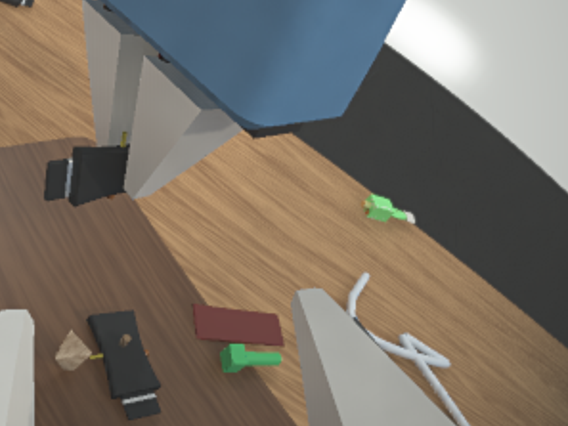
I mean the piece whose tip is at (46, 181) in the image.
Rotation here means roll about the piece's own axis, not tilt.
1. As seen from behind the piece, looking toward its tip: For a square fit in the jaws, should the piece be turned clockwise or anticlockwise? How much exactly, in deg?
Anticlockwise, 15.4 degrees

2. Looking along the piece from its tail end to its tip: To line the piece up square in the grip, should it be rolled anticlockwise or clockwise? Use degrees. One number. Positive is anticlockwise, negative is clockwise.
15.4

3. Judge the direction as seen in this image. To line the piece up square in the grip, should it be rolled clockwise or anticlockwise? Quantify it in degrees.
Clockwise, 15.4 degrees

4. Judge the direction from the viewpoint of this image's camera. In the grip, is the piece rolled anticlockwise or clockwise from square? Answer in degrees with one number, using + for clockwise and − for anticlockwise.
-15.4
